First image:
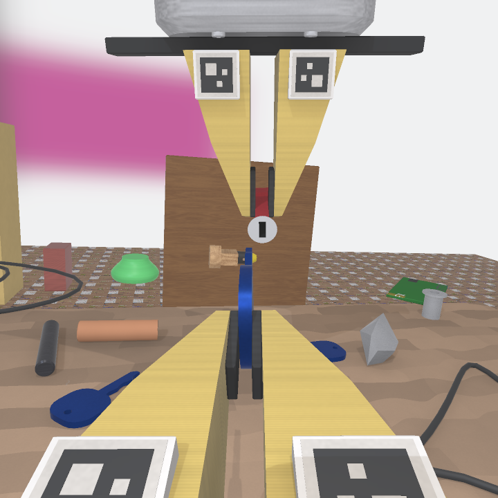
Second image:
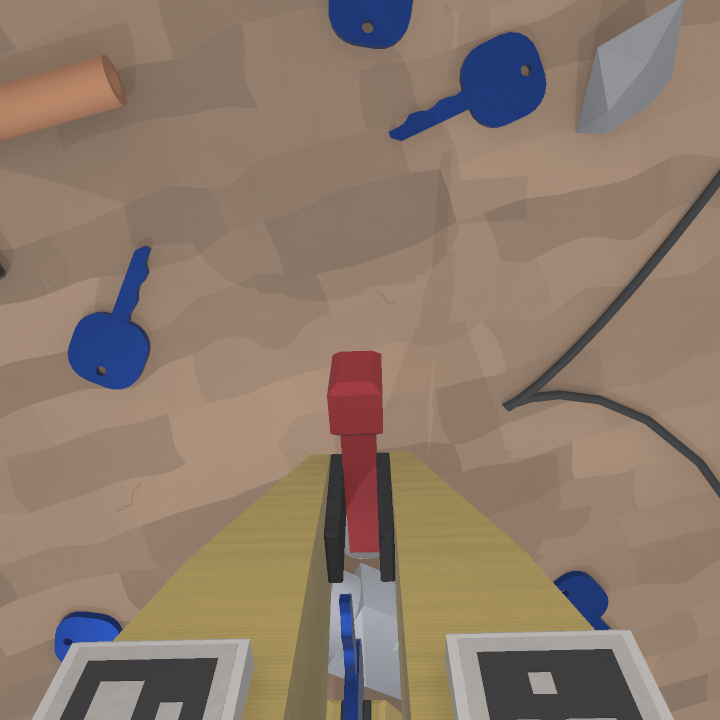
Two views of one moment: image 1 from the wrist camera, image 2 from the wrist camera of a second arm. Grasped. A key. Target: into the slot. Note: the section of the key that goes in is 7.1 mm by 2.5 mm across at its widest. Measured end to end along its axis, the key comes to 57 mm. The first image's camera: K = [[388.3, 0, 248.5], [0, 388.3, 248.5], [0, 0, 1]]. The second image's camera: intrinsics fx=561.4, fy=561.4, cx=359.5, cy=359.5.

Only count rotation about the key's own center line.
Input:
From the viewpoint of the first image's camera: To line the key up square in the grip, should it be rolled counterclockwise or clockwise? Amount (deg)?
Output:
0°

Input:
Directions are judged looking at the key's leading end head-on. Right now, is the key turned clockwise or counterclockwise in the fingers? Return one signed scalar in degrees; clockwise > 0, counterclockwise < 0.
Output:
0

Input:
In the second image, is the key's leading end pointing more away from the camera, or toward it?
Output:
toward
